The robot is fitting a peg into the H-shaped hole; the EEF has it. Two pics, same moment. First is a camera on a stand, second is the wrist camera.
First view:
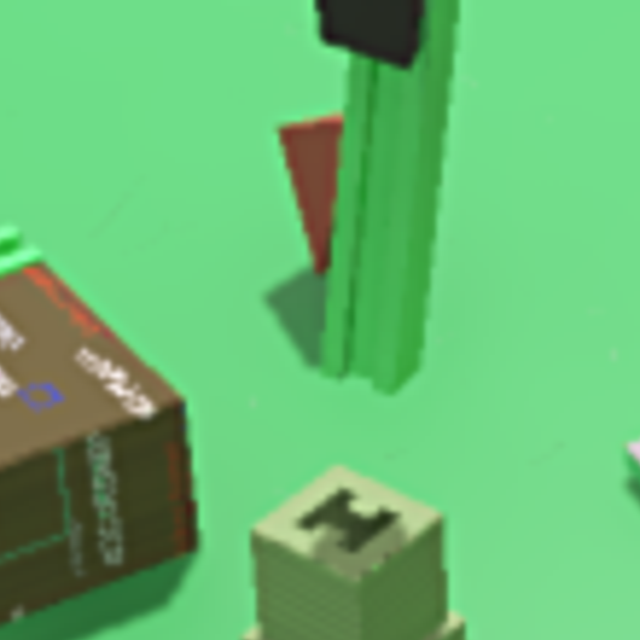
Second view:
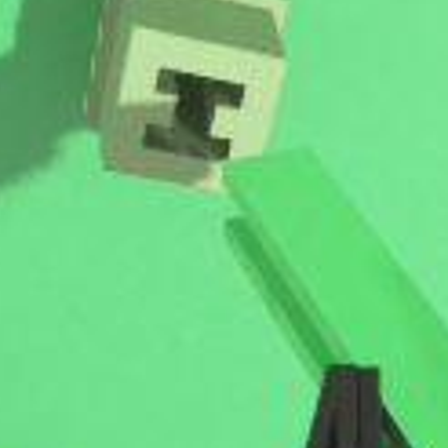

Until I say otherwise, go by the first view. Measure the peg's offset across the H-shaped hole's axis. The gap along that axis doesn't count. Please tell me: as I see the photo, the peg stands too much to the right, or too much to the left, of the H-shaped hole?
Too much to the right
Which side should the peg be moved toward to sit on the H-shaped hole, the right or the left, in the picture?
left
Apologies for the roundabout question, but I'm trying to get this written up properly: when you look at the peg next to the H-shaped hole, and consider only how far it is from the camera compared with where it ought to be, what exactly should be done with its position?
Move it closer to the camera
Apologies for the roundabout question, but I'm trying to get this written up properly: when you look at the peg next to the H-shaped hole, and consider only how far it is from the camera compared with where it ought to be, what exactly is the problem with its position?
It's too far from the camera
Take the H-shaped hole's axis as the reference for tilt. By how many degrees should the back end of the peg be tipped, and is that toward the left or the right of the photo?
8.3°, toward the left.
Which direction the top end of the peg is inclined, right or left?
It is inclined to the right.
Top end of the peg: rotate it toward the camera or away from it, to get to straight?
Toward
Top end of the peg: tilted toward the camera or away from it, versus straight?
Away
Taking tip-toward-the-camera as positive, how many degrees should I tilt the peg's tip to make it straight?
-10.2 degrees
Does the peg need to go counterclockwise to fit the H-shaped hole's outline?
No
